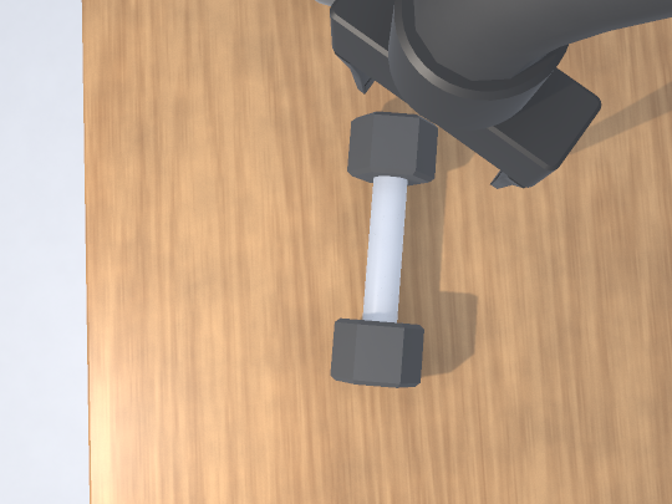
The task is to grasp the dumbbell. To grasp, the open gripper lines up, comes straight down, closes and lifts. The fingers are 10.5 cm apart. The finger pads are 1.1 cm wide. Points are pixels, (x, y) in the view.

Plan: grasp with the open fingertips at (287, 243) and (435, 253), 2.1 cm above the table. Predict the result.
It's held firmly, and lifts cleanly.
